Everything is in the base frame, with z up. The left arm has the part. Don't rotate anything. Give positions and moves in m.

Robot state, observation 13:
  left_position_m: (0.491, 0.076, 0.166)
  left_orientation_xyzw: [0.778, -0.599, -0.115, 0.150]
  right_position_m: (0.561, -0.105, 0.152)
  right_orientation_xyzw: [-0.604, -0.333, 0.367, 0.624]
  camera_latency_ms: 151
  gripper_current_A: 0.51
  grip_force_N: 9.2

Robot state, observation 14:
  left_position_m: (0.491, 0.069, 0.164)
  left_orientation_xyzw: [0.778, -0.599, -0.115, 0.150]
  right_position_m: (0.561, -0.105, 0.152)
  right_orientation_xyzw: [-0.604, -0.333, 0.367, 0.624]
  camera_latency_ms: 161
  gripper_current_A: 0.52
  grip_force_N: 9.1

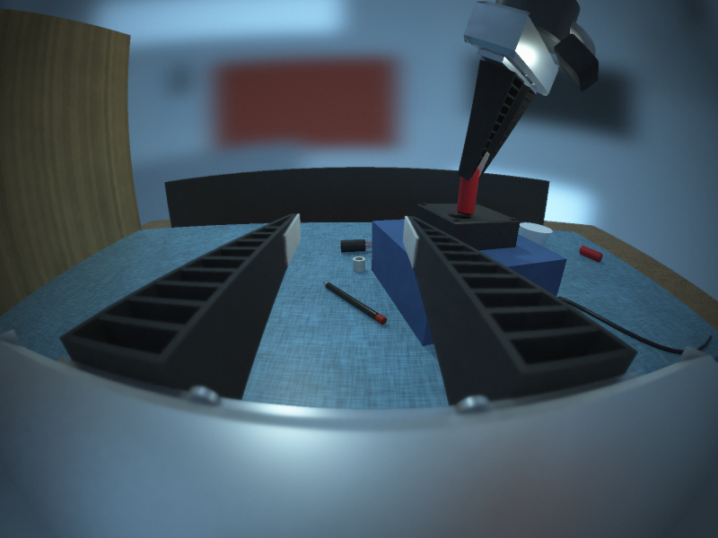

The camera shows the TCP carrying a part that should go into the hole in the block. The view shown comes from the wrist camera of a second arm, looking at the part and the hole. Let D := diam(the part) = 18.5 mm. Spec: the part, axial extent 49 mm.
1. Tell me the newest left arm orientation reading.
[0.778, -0.599, -0.115, 0.150]

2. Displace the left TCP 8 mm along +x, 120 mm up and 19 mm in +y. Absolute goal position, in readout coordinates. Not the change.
(0.499, 0.088, 0.284)
